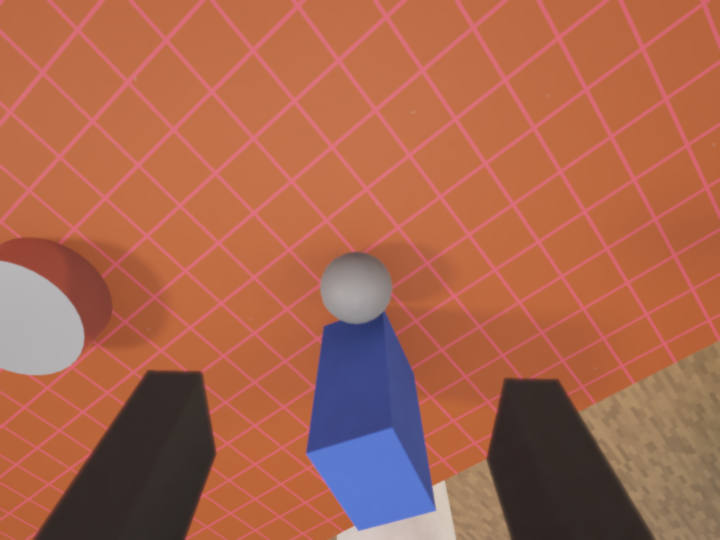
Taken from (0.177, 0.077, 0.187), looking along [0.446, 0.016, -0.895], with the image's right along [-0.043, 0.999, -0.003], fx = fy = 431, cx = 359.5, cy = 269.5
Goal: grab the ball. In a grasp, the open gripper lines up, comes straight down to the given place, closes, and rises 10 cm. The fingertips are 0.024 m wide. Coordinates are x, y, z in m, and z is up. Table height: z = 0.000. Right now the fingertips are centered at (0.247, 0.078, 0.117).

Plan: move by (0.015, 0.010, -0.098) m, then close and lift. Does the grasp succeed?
Yes

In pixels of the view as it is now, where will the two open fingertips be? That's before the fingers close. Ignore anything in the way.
(307, 272) and (449, 275)

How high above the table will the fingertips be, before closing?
0.018 m

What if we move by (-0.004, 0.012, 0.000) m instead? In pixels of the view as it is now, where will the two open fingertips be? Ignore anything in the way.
(266, 401) and (555, 407)

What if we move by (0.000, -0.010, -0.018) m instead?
(192, 358) and (434, 364)
